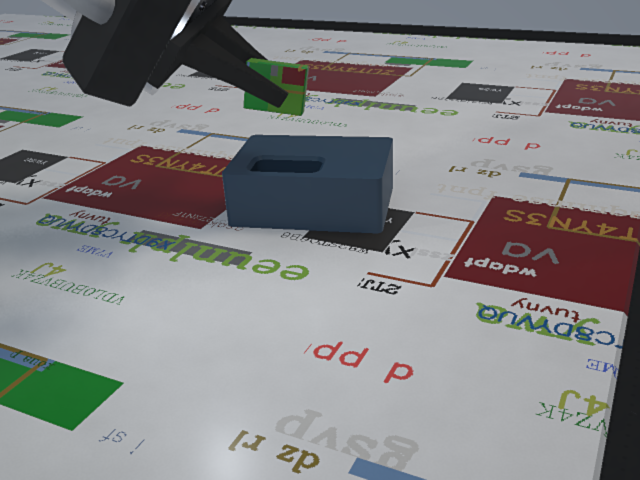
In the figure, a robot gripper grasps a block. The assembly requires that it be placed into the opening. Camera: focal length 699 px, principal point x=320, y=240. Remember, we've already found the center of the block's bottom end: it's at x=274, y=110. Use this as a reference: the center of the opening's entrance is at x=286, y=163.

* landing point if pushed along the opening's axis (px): x=278, y=162

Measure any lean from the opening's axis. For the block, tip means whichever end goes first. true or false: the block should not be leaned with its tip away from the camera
false

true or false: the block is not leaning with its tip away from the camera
true

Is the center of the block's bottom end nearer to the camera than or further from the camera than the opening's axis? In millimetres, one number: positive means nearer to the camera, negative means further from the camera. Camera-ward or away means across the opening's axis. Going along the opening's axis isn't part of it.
-2.1
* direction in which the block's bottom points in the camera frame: [-0.11, 0.92, 0.36]
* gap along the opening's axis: 30.7 mm
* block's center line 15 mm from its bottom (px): x=276, y=82
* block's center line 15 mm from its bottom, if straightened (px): x=271, y=82
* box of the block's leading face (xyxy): [242, 104, 304, 116]

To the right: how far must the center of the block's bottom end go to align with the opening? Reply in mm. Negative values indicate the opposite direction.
4.3

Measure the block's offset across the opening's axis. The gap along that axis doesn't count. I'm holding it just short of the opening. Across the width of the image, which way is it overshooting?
To the left.

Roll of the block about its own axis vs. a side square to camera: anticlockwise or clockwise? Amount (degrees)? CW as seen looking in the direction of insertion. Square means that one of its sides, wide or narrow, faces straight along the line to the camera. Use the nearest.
7° clockwise
